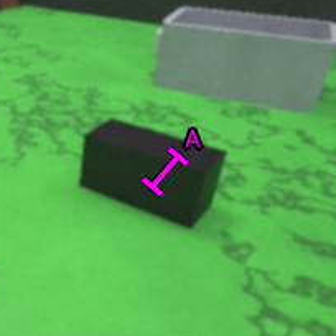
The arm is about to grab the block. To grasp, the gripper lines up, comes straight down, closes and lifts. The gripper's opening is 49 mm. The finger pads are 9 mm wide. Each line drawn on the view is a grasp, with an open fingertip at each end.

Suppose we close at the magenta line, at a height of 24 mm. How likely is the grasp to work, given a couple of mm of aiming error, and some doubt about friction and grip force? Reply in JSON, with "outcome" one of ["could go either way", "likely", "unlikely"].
{"outcome": "likely"}
